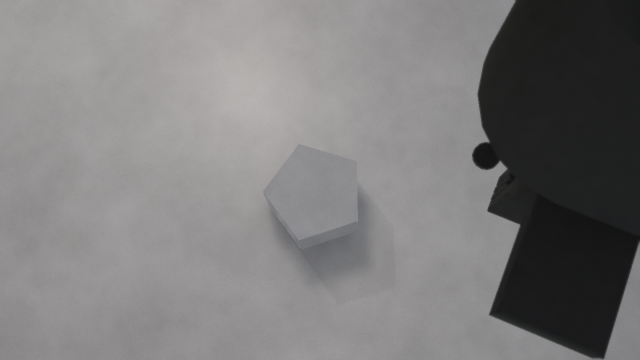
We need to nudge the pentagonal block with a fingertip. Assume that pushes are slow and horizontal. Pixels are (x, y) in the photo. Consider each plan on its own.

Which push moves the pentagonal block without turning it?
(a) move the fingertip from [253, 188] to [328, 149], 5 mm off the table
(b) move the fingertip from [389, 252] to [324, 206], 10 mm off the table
(b)

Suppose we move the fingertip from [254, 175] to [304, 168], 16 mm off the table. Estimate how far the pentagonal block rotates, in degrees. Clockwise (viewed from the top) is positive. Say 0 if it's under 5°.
22

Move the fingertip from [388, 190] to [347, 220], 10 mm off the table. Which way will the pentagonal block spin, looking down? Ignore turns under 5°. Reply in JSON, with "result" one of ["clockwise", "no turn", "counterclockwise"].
{"result": "clockwise"}

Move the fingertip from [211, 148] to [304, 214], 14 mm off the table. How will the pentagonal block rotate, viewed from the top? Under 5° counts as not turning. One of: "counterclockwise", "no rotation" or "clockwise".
counterclockwise

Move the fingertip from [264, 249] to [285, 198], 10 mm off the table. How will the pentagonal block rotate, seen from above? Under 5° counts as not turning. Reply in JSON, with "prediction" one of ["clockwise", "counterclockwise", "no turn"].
{"prediction": "clockwise"}

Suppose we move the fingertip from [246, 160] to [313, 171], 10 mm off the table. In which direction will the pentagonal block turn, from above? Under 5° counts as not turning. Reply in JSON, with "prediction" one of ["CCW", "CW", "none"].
{"prediction": "CW"}
